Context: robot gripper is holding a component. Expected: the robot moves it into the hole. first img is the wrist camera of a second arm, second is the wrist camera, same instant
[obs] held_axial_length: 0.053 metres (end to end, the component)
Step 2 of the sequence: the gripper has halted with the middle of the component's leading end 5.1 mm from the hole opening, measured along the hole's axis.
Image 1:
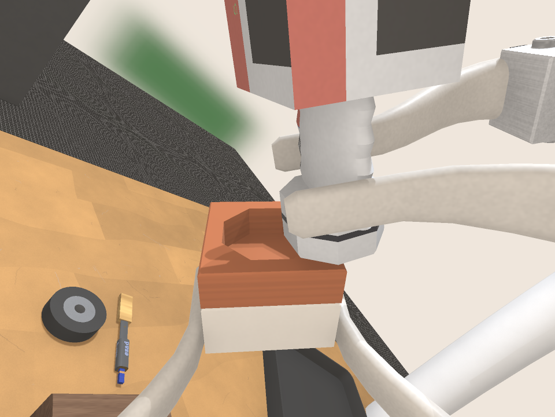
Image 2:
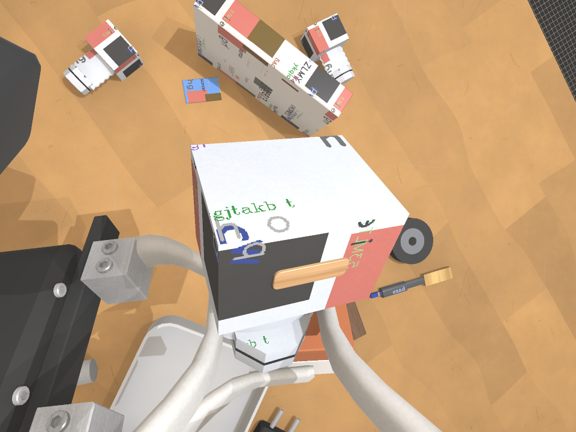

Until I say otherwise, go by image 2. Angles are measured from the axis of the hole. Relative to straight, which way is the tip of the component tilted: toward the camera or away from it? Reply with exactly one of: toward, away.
toward

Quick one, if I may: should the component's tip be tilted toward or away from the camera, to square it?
Away

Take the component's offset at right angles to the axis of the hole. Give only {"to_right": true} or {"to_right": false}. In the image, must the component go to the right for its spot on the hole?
{"to_right": true}

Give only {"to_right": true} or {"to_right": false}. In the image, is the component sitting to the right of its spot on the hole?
{"to_right": false}

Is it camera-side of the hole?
Yes.

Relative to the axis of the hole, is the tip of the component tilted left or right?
left
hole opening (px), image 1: (268, 230)
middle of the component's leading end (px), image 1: (333, 236)
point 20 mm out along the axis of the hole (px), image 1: (271, 150)
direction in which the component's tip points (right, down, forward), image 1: [0.10, 0.89, 0.45]
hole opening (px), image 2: (297, 301)
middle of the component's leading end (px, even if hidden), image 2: (265, 337)
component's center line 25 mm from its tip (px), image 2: (276, 279)
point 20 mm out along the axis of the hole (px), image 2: (305, 266)
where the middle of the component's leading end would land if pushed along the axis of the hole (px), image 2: (265, 344)
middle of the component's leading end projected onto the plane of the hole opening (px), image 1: (330, 256)

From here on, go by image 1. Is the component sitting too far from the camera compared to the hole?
No
